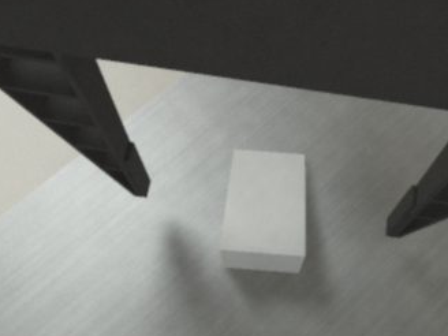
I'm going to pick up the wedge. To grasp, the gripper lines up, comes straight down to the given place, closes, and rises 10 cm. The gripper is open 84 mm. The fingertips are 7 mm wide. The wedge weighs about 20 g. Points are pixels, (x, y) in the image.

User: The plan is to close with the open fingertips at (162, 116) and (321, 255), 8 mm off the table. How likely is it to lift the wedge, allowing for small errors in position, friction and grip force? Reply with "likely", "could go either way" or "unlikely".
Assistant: could go either way
